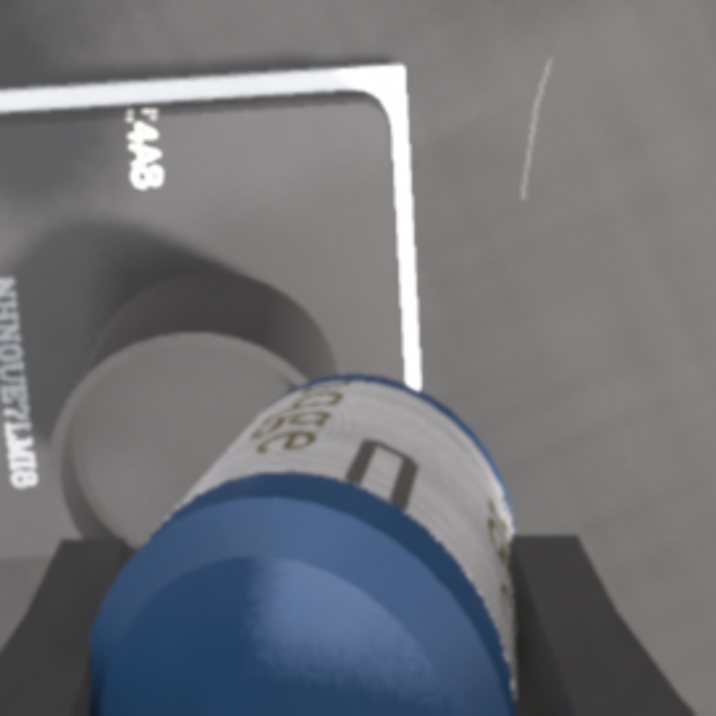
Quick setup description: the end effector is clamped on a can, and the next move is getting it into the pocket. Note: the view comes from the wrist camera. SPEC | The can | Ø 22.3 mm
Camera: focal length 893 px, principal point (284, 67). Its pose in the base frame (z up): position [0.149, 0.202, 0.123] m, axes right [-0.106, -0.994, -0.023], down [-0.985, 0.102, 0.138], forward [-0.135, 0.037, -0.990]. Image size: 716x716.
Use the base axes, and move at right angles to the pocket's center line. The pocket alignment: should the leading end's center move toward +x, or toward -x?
-x
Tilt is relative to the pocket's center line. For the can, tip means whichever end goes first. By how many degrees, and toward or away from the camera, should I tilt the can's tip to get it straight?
11 degrees, toward the camera.
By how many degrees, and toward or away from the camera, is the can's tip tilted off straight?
11 degrees, away from the camera.
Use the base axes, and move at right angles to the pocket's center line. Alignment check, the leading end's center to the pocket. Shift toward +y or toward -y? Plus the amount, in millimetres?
+y, 18.6 mm
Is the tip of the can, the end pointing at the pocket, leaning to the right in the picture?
Yes
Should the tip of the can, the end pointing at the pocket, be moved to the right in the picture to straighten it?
No
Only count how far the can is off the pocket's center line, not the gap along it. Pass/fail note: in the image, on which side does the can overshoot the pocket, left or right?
Right
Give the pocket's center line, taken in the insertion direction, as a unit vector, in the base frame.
[0.00, 0.00, -1.00]
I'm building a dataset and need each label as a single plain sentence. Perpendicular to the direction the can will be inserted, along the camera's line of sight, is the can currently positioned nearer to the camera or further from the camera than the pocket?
It is positioned nearer to the camera.
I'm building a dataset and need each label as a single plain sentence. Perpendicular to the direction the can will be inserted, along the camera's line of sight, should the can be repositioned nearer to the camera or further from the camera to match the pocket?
It should be repositioned further from the camera.
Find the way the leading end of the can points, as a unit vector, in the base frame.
[-0.23, -0.20, -0.95]
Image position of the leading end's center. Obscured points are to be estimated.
(368, 512)
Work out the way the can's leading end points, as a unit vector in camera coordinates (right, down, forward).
[0.25, 0.07, 0.97]
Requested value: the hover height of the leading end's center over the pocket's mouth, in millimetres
28.0 mm
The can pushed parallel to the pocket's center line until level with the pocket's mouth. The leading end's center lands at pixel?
(350, 351)
